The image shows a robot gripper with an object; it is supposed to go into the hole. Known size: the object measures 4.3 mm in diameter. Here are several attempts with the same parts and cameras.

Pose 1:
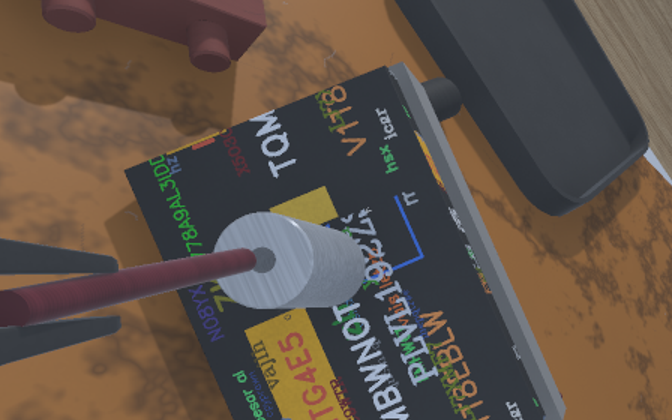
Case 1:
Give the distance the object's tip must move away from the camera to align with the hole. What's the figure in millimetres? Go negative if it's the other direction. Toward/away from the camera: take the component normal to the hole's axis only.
-1.4
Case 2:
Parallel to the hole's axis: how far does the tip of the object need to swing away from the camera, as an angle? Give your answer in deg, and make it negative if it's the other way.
-2.0
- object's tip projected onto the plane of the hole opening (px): [254, 261]

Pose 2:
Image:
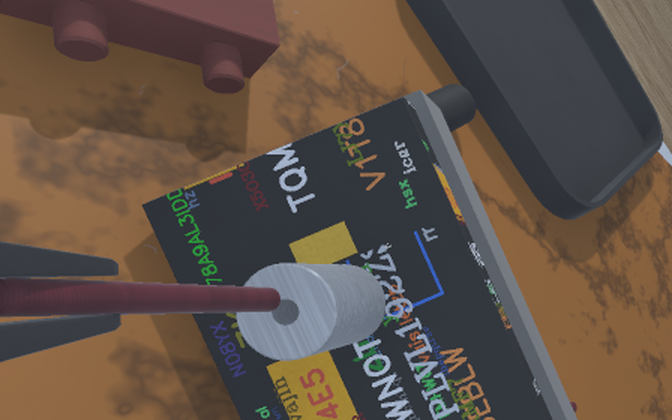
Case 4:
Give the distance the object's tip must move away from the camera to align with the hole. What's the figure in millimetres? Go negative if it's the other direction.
-1.3
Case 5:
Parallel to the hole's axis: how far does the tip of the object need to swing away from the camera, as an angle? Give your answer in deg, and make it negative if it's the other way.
6.7
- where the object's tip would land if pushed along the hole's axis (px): [276, 299]

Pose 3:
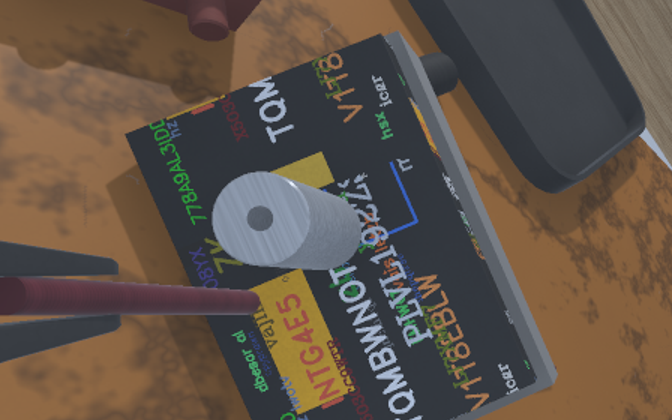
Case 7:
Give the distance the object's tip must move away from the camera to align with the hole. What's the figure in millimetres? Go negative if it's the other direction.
2.7
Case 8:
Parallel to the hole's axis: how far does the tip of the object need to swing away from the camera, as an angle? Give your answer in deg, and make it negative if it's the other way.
0.5
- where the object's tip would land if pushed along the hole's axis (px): [266, 301]

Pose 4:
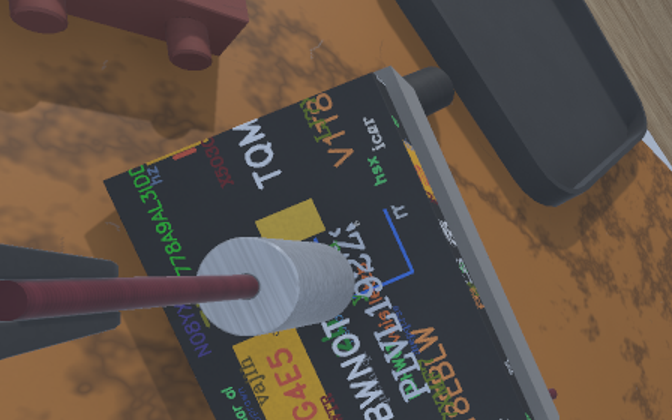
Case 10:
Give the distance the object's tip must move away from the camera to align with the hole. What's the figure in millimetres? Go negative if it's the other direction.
0.0
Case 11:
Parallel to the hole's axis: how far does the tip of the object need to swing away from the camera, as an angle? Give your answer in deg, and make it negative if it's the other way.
0.0
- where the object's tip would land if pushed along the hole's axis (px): [246, 286]

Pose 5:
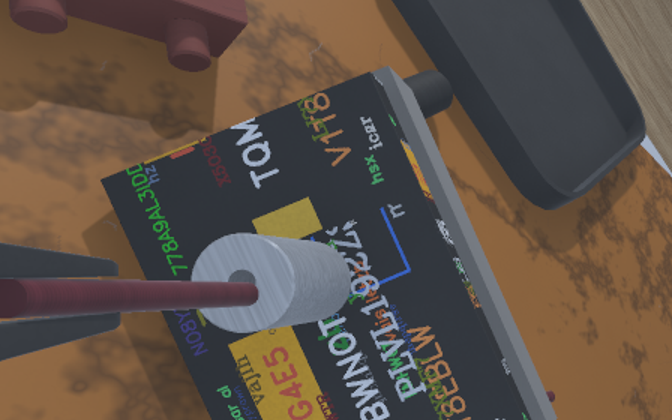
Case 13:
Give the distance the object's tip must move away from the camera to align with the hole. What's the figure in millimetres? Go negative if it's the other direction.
0.8
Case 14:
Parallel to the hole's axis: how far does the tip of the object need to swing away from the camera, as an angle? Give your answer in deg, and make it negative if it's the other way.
0.0
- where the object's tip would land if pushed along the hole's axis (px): [247, 294]

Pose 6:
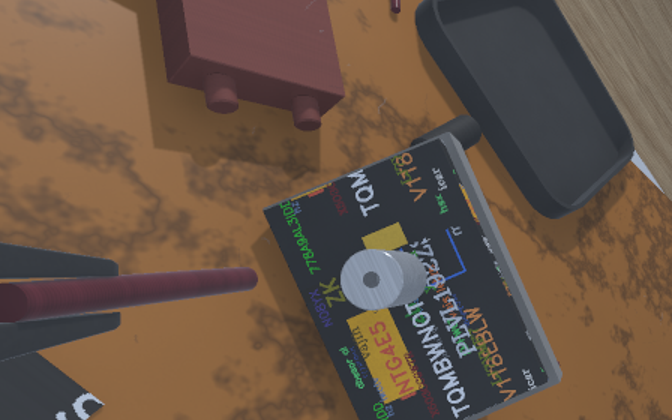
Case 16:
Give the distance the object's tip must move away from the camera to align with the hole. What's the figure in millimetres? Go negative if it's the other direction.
2.5
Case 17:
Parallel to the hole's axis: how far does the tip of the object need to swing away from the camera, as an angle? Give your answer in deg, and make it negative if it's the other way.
-0.1
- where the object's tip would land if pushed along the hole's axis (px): [379, 274]

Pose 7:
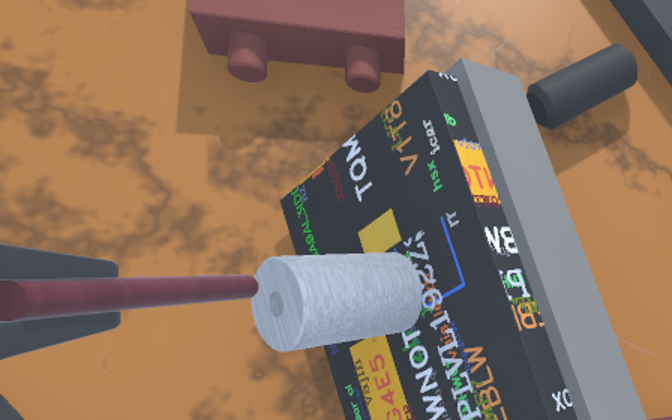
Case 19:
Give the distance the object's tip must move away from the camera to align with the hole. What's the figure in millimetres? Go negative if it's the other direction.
0.2
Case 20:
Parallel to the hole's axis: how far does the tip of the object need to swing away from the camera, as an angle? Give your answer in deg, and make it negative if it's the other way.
-34.8
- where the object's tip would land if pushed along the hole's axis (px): [274, 284]

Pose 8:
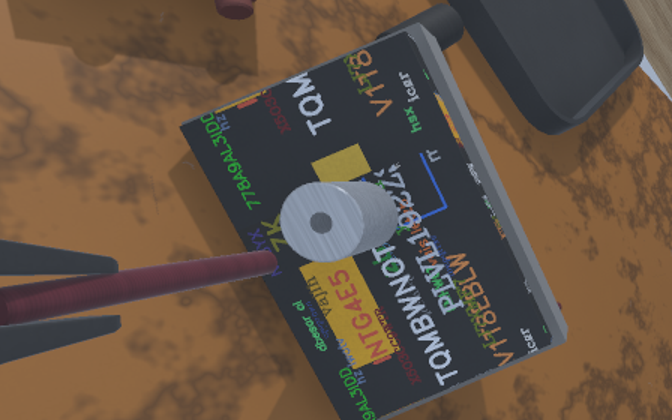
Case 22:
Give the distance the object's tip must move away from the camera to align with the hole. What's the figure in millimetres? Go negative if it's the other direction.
0.6
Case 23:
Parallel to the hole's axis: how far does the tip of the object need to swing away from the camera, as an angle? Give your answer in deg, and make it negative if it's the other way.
7.2
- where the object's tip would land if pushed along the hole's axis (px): [330, 244]
